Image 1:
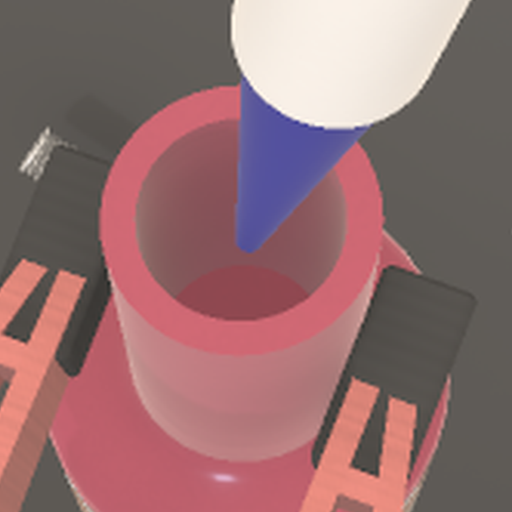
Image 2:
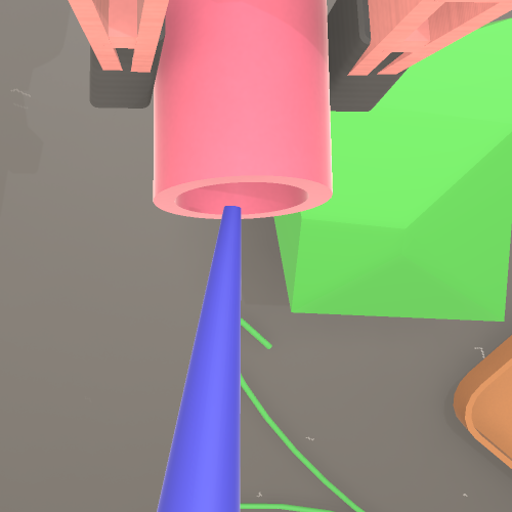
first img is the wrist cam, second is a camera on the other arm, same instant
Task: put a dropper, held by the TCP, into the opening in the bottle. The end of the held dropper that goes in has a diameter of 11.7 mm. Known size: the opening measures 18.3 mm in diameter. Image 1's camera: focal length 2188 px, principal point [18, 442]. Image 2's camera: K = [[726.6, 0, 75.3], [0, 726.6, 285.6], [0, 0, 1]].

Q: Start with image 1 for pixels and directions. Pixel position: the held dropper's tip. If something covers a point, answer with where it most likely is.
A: [249, 239]

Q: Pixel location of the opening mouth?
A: [240, 218]

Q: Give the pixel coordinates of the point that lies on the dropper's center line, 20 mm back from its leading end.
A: [280, 163]

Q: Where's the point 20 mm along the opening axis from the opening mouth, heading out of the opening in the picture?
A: [239, 141]

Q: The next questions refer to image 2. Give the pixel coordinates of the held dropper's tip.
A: [232, 207]

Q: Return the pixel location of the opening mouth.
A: [240, 199]

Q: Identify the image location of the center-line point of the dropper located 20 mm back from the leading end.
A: [216, 352]

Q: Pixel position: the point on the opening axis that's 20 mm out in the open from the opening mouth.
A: [242, 342]

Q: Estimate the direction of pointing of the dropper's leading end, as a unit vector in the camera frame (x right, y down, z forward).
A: [0.13, -0.99, 0.09]

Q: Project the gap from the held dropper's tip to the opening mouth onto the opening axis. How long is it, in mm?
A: 2 mm

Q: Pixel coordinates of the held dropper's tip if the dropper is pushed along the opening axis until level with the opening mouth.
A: [232, 196]

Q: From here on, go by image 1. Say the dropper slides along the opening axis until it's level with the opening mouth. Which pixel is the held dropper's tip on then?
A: [249, 244]

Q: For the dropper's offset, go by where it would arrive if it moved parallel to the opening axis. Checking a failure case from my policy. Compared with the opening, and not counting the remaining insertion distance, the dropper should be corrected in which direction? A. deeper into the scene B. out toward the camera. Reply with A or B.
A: A

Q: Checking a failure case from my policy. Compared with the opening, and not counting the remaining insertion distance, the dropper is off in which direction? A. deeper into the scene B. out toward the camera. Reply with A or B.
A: B

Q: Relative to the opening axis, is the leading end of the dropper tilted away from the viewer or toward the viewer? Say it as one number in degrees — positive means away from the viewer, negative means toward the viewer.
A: 0

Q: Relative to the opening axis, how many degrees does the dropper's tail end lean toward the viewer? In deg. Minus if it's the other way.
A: 0

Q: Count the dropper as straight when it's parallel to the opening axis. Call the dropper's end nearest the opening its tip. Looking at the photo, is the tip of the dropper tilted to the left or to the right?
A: To the left.

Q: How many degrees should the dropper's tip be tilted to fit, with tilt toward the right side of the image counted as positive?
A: 7°
